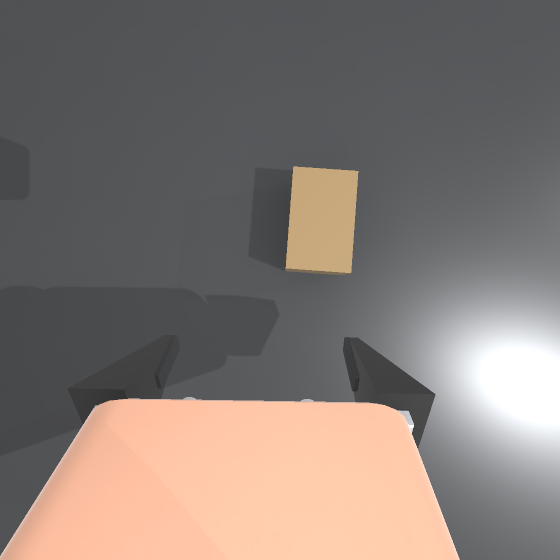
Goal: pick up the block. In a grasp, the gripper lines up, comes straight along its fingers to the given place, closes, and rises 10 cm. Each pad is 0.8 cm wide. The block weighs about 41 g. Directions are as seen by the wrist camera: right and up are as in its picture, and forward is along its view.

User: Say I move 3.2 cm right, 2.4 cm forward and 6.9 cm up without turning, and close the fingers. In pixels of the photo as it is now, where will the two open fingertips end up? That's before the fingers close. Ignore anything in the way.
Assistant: [254, 200] and [395, 201]

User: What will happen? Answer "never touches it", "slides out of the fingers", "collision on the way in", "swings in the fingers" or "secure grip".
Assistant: secure grip
